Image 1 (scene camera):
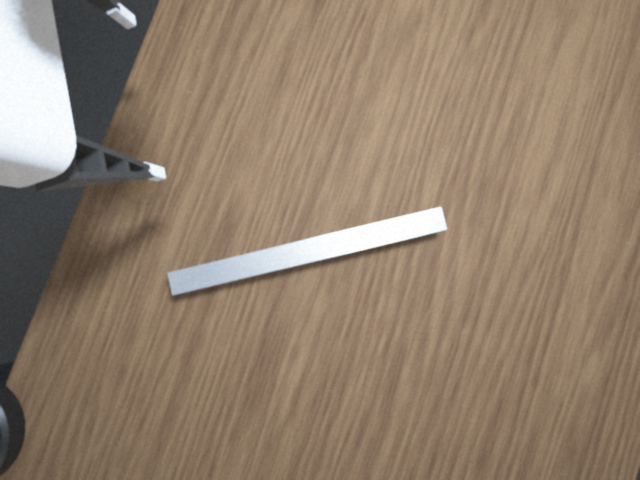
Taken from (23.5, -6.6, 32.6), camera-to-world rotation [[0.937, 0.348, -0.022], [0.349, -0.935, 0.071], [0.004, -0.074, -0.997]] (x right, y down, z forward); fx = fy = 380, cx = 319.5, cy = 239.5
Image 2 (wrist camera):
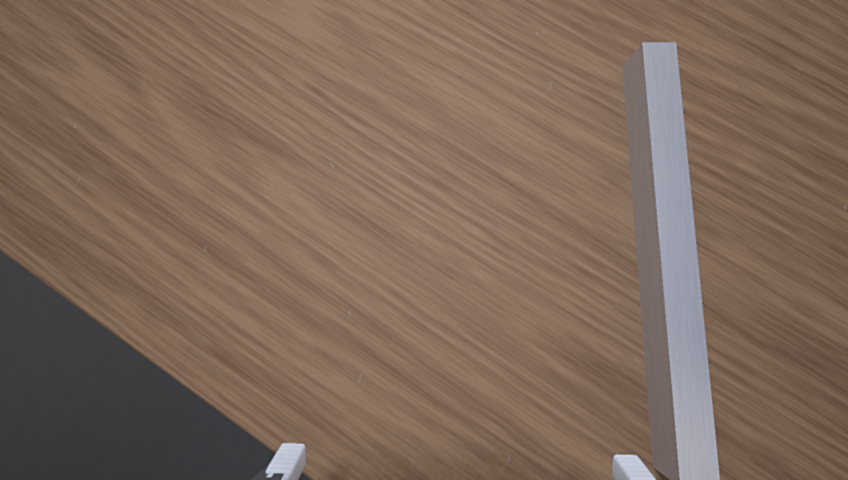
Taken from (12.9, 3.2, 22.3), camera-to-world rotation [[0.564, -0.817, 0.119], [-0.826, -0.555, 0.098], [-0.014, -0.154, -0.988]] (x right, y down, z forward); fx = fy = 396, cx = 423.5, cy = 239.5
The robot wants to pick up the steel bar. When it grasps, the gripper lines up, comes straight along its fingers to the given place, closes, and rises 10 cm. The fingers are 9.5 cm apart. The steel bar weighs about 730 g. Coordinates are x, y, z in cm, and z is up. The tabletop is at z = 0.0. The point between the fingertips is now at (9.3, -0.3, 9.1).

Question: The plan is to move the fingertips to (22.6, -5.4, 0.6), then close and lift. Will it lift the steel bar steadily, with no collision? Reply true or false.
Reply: true

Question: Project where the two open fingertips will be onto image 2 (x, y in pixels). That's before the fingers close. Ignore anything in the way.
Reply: (571, 239) and (746, 244)

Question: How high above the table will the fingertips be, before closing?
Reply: 0.6 cm
